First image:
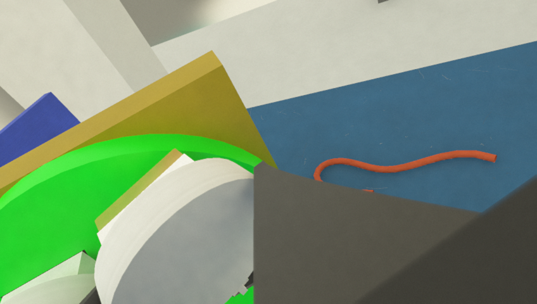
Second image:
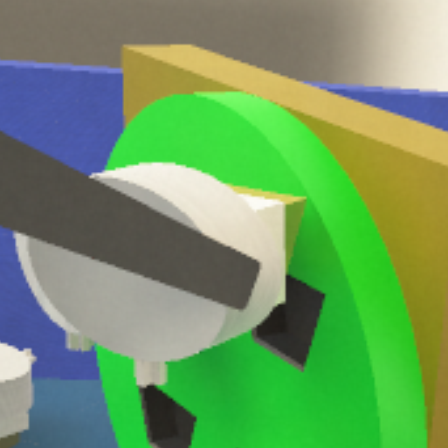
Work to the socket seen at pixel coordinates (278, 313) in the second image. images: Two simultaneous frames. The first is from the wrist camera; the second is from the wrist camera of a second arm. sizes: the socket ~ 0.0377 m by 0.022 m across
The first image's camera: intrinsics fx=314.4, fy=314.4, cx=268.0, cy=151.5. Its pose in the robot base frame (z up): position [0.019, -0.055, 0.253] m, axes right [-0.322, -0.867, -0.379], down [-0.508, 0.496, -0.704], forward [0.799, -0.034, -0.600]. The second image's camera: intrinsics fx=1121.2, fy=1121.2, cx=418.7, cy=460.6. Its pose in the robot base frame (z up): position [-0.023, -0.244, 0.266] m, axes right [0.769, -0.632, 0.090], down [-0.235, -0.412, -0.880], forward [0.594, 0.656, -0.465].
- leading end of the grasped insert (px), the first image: [154, 198]
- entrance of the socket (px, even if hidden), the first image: [186, 215]
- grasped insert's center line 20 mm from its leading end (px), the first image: [173, 222]
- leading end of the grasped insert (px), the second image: [248, 230]
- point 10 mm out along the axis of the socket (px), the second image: [245, 319]
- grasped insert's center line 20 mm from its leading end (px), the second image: [195, 247]
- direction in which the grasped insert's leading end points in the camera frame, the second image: [0.50, -0.36, 0.78]
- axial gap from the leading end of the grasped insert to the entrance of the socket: 8.6 mm
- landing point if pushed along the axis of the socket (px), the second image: [278, 226]
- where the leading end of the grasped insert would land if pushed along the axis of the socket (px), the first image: [153, 185]
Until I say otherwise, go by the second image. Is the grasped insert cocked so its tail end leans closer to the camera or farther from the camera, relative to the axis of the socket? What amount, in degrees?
18.9 degrees closer
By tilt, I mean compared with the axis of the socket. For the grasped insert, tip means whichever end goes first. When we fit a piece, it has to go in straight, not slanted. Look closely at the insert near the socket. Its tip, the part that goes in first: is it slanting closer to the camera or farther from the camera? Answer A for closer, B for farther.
B
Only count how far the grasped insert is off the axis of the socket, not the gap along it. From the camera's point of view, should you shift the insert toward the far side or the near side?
The far side
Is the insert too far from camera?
No
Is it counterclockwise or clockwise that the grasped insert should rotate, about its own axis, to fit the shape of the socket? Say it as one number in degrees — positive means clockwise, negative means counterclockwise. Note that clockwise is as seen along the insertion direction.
3.8
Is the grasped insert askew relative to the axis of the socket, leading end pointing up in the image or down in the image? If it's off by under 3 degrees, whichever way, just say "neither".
up
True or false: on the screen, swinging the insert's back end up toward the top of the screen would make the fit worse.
False
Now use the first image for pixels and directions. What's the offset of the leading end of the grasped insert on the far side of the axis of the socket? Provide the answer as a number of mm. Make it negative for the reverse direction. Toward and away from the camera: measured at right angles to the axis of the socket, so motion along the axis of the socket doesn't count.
-19.4
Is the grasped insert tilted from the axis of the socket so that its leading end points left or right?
left
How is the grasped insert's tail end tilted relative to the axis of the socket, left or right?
right
